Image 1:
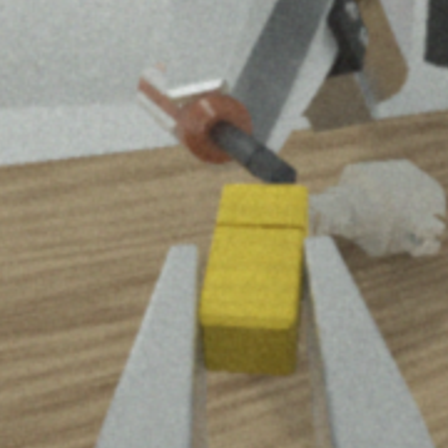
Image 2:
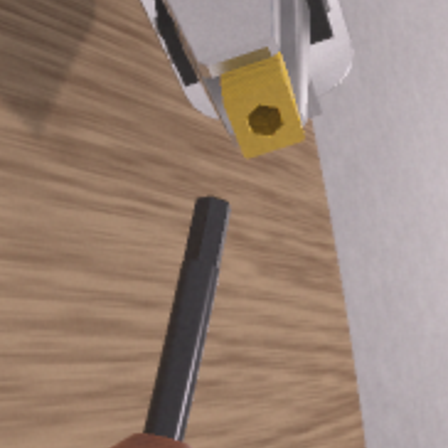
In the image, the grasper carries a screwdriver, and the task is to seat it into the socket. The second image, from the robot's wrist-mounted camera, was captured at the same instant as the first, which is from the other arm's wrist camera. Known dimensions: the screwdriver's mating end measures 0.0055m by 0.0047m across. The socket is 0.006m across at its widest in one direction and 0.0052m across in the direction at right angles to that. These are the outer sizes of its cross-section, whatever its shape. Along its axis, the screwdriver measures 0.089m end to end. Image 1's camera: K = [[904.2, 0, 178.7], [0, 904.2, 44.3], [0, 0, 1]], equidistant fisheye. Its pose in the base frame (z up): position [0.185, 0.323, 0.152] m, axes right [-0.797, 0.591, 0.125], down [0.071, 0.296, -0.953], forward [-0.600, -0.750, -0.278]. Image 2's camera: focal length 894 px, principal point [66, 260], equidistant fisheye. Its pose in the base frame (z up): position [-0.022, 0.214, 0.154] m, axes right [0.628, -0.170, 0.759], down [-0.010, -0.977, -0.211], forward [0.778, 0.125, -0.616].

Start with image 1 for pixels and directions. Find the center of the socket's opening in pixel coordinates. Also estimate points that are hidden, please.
[266, 214]
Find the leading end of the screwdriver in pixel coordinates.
[283, 178]
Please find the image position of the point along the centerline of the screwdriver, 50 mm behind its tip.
[202, 117]
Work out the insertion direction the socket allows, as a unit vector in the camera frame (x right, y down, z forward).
[-0.17, 0.52, -0.84]
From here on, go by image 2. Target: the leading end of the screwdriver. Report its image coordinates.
[214, 202]
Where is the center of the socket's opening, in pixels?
[264, 121]
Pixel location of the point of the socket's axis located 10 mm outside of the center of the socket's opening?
[271, 153]
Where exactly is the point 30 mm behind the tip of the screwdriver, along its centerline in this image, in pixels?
[169, 408]
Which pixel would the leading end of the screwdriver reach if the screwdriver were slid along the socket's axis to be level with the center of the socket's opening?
[208, 136]
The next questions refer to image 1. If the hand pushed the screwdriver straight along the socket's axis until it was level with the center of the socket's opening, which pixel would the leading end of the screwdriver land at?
[272, 262]
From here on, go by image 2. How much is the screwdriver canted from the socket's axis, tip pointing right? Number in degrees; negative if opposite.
16
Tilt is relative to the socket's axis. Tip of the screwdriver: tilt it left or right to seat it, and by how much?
Left by 16°
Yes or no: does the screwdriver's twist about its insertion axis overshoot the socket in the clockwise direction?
Yes
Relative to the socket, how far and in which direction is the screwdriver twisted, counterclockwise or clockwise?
It's twisted 14° clockwise.
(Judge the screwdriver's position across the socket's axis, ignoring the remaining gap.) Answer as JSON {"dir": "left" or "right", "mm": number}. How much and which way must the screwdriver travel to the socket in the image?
{"dir": "right", "mm": 9.2}
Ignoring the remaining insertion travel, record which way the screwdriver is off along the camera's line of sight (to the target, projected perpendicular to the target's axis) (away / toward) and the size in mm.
Away, 1.4 mm
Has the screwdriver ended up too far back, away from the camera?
Yes
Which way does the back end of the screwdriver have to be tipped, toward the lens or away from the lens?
Toward the lens
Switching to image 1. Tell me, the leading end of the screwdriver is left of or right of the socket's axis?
right
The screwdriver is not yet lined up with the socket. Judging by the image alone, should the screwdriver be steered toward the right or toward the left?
Toward the left
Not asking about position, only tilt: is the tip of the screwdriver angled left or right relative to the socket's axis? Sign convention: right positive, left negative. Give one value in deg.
21
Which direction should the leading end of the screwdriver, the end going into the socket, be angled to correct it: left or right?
left
